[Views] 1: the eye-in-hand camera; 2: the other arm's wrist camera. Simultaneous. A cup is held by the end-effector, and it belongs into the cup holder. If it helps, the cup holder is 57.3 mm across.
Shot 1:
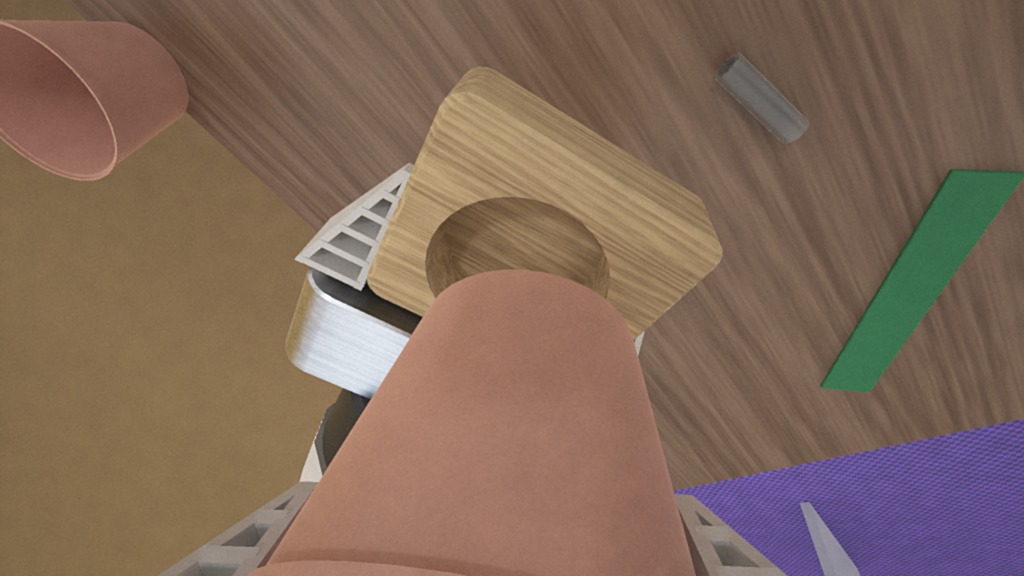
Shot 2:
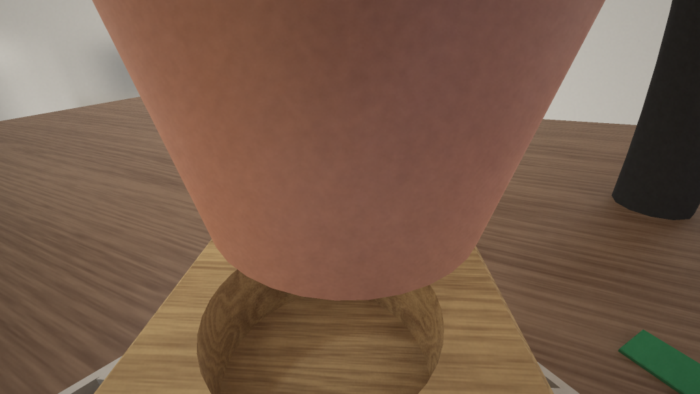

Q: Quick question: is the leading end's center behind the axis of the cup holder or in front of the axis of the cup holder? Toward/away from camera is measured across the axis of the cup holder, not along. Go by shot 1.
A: in front

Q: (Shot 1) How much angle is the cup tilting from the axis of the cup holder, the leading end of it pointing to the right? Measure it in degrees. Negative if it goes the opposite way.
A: 0

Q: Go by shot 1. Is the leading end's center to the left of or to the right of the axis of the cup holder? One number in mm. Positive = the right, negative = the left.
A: 6

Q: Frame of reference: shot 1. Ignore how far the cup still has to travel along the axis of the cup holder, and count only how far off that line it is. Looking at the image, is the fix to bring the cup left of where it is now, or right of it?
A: The fix is to bring it left.

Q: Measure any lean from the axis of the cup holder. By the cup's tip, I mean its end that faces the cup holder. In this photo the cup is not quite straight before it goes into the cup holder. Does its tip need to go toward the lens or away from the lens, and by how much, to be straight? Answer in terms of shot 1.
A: Away from the lens, 4°
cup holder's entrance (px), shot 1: [515, 280]
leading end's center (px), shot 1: [526, 348]
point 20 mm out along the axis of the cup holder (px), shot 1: [506, 324]
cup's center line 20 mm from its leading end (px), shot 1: [515, 417]
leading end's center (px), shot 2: [346, 197]
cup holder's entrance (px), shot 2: [323, 304]
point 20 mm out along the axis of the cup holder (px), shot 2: [320, 237]
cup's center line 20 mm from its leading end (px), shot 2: [347, 102]
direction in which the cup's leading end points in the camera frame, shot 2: [-0.02, 0.86, 0.52]
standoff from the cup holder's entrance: 28 mm
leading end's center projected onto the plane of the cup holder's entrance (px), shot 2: [346, 295]
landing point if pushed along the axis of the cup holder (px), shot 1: [535, 281]

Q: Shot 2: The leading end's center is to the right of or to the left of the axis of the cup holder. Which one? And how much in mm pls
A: 6 mm right

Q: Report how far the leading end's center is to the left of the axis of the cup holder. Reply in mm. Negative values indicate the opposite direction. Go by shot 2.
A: -6

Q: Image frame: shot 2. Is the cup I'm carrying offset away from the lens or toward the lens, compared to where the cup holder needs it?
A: It's offset away from the lens.

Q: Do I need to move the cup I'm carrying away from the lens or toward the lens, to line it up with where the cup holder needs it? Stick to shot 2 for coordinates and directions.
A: I need to move it toward the lens.
